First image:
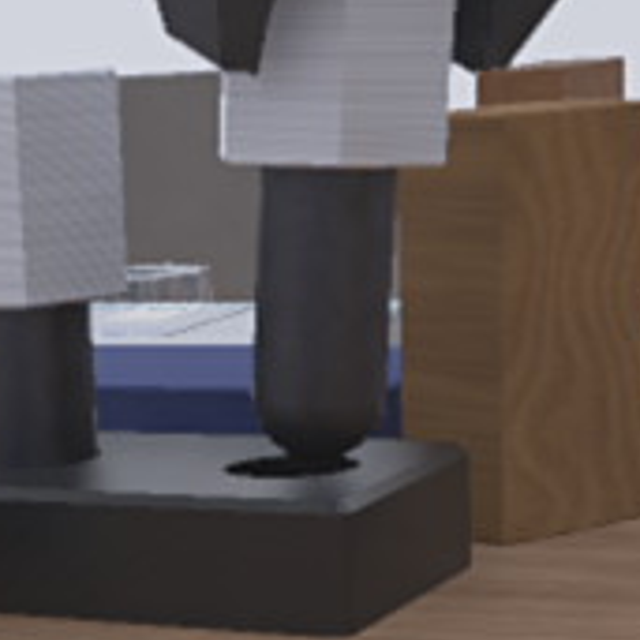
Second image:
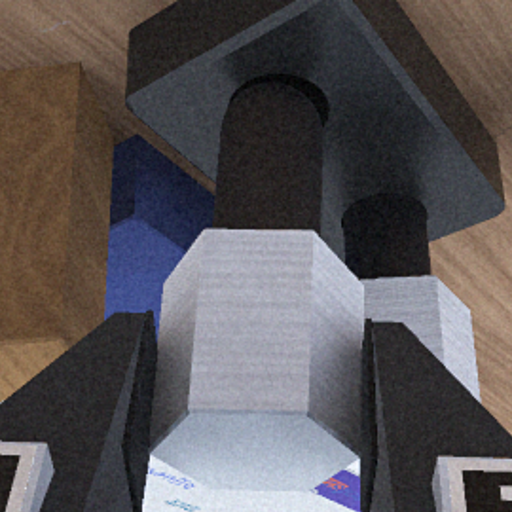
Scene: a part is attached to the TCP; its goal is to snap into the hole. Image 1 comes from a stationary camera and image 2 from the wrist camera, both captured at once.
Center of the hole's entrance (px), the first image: (291, 466)
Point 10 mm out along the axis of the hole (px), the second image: (279, 154)
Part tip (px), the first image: (315, 458)
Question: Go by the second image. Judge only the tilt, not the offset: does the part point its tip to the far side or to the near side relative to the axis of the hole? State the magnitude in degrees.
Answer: 2° to the far side
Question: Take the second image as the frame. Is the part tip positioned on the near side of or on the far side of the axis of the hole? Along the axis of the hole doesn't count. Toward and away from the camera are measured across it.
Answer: Near side
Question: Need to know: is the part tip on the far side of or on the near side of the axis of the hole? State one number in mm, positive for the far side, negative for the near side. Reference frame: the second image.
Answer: -5.0
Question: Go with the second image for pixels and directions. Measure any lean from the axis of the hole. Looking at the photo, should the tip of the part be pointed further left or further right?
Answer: It should be pointed further left.
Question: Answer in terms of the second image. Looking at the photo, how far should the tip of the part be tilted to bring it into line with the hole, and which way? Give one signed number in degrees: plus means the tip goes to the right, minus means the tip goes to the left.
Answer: -4°
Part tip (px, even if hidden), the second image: (274, 99)
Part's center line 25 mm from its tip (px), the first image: (324, 275)
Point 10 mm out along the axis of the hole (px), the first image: (289, 395)
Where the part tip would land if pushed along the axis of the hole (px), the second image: (273, 92)
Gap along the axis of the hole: 1.6 mm
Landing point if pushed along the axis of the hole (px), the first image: (316, 470)
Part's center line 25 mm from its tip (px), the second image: (268, 209)
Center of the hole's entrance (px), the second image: (278, 112)
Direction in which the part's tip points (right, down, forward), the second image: [0.03, -0.91, 0.41]
